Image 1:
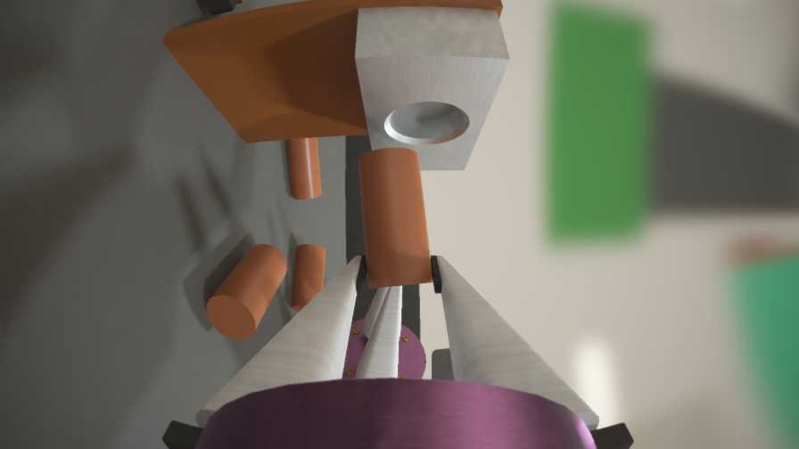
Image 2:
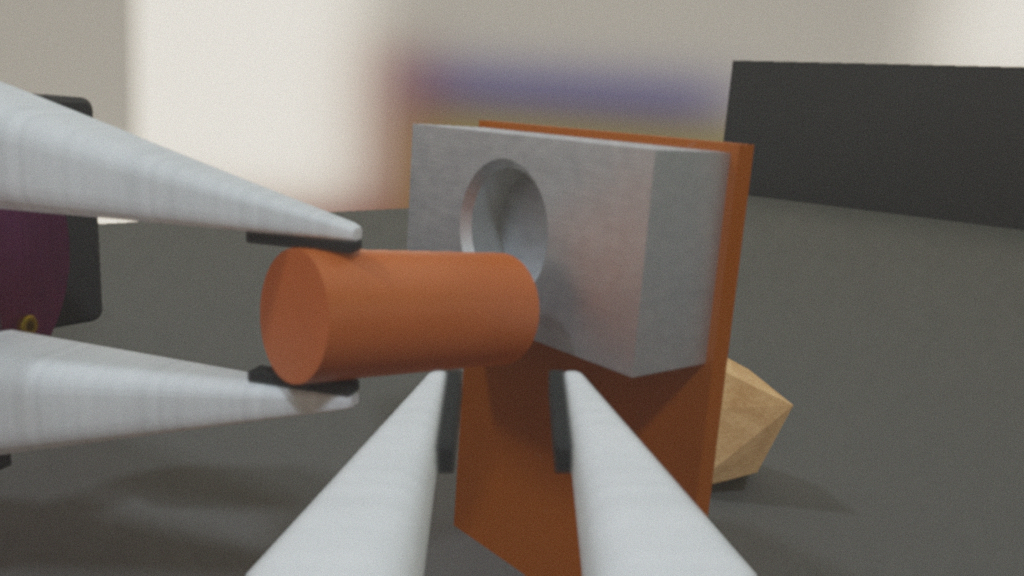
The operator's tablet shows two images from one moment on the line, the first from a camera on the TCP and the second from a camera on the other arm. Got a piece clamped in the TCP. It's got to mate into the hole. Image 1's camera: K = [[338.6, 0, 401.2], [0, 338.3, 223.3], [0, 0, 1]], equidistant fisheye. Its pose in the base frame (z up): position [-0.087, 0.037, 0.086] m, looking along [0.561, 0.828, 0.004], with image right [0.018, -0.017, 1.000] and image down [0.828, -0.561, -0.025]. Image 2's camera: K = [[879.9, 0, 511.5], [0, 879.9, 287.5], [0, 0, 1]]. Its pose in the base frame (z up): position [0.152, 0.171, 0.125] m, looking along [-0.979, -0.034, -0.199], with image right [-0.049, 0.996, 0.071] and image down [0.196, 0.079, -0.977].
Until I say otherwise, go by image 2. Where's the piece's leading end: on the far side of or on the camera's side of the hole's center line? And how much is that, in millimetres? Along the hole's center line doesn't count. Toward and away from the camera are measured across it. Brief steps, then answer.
Image 2: tip at (499, 308), hole at (501, 230)
Image 1: tip at (388, 159), hole at (427, 125)
Let g be the gap along the axis, d the offset away from image 2's camera, and s the offset downward in image 2
s ≈ 17.5 mm
In image 2 it looks 1.0 mm out along the axis: 0.78 g + 0.62 d - 0.03 s = 1.0
In image 1 it looks 12.6 mm out along the axis: 0.86 g - 0.51 d + 0.07 s = 12.6
Solving: g = 8.4 mm, d = -8.1 mm
=> camera's side, 8.1 mm
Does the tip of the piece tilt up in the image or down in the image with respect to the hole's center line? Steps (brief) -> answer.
Tip at (499, 308)
50 mm back along its center line: (293, 316)
If it were straight, that would be at (283, 332)
The difference has a component of 16.2 px up in the image
At about 5.56 px/mm, that's 16.2 / 5.56 = 2.9 mm
Its rear end leans asin(2.9 / 50) = 3° that way, so its tip points down in the image
=> down
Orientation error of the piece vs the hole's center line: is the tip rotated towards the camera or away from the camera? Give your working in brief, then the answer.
If it were straight, the piece would be seen about 52° from end-on
It's seen about 47° from end-on
Its rear end leans 52 - 47 = 5° towards the camera, so its tip points away from the camera
=> away
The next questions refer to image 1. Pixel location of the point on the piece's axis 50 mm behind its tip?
(400, 285)
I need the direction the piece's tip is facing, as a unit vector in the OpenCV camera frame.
[-0.10, -0.98, 0.18]
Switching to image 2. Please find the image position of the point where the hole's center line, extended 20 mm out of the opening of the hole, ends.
(428, 232)
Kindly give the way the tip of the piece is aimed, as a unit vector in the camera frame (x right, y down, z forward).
[0.73, -0.01, 0.69]
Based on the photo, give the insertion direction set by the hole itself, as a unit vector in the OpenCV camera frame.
[0.78, -0.07, 0.63]
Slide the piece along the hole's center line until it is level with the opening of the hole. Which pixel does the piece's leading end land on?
(529, 305)
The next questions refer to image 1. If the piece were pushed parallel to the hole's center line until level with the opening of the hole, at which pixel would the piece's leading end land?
(388, 141)
